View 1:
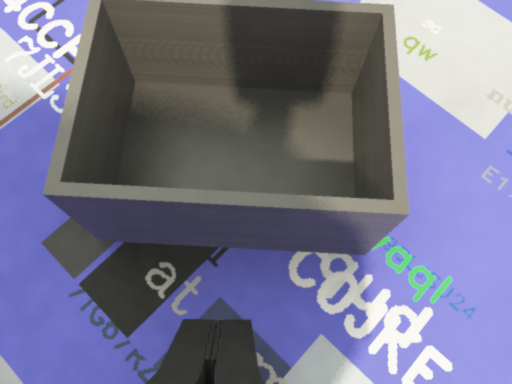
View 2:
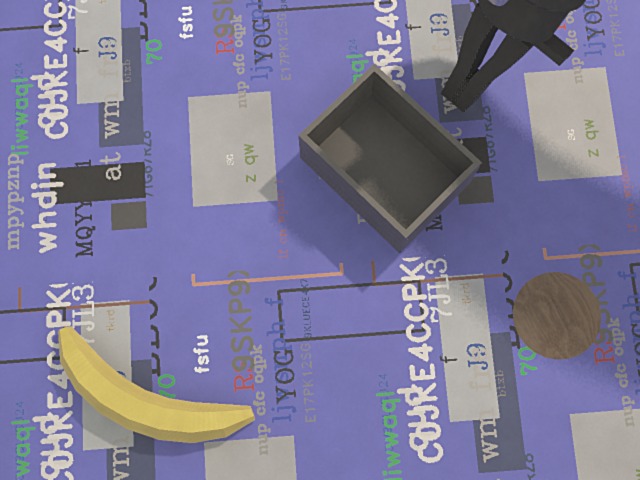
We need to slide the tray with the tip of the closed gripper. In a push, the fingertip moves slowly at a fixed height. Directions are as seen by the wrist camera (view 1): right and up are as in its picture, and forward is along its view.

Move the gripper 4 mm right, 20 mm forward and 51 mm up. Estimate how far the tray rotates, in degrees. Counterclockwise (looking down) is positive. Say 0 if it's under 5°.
0
